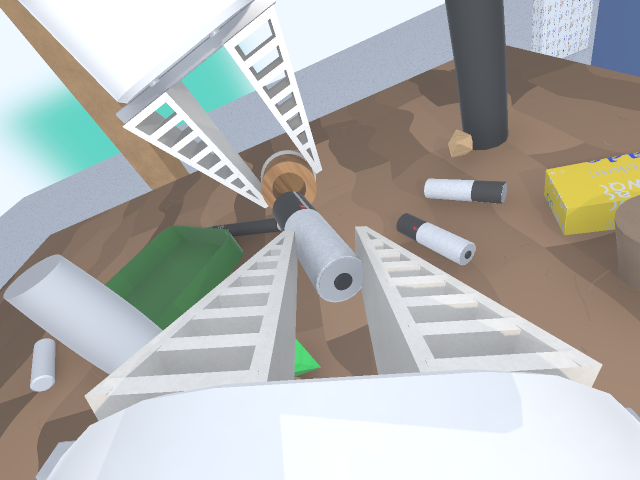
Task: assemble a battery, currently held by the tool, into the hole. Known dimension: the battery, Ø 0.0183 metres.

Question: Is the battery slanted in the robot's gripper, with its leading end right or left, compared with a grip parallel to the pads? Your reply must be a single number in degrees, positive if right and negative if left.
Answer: -18
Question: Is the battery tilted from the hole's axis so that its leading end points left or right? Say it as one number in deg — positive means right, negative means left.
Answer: -14
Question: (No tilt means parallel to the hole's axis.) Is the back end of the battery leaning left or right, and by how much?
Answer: Right, 14°
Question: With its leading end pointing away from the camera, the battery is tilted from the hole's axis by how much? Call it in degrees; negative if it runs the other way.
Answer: -1
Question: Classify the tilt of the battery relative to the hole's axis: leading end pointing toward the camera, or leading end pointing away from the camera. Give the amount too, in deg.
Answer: Toward, 1 degree
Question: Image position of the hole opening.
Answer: (289, 189)
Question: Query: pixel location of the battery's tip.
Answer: (290, 208)
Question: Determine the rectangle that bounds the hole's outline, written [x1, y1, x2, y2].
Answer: [272, 172, 306, 204]
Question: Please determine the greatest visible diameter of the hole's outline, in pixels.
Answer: 34 px
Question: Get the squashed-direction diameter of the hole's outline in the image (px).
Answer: 32 px
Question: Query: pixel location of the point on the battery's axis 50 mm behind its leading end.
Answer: (326, 258)
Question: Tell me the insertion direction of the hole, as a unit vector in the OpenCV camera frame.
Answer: [-0.10, -0.46, 0.88]
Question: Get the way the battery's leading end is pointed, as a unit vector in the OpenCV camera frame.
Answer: [-0.34, -0.45, 0.83]
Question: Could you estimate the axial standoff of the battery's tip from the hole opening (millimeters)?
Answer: 28.8 mm
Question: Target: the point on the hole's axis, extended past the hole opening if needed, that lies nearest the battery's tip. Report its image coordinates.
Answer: (290, 207)
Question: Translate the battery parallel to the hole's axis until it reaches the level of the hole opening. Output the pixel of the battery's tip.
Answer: (289, 189)
